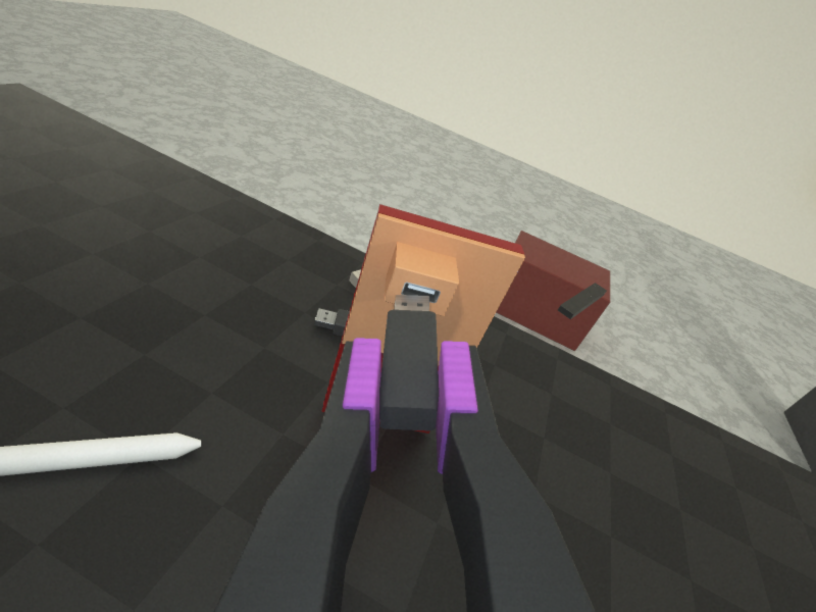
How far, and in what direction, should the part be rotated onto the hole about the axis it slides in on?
15 degrees clockwise
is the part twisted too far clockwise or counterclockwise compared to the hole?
counterclockwise
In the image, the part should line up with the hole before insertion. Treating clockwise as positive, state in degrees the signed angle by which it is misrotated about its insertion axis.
-15°
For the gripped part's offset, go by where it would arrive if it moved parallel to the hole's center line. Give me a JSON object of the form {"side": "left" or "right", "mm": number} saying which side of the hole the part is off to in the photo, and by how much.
{"side": "left", "mm": 3.0}
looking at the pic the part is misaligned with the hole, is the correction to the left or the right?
to the right
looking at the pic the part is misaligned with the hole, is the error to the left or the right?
to the left
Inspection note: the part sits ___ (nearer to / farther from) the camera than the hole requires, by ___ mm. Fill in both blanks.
Farther from, 2.4 mm
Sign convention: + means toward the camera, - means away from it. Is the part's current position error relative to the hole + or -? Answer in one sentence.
The error is -.
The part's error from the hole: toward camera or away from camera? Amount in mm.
Away from camera, 2.4 mm.
